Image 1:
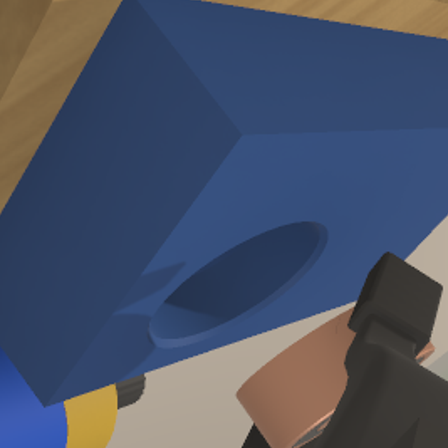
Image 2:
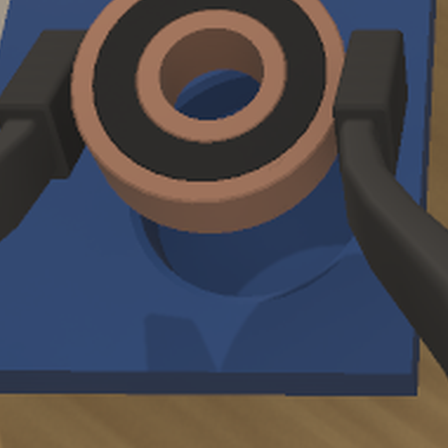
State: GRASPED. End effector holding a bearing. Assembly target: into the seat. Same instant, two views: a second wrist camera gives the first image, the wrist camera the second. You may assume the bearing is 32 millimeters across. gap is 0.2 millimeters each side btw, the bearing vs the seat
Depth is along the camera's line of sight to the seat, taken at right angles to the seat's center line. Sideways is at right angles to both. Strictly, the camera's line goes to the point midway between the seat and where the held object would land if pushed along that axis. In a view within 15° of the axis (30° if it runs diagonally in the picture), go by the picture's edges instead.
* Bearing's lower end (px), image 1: (319, 344)
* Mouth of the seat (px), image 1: (243, 285)
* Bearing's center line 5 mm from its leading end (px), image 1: (336, 367)
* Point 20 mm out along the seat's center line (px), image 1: (311, 375)
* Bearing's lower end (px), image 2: (222, 112)
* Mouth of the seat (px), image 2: (254, 178)
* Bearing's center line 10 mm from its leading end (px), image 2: (214, 80)
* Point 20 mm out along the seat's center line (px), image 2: (228, 130)
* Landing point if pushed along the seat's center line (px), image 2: (243, 151)
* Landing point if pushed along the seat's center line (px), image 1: (266, 274)
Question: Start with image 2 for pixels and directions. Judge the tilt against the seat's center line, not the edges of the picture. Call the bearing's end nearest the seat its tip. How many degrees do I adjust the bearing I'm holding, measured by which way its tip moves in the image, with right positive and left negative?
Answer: 5°
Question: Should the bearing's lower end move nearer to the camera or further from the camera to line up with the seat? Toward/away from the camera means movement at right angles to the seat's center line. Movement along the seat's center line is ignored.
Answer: Nearer
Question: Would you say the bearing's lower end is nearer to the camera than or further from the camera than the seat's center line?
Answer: Further
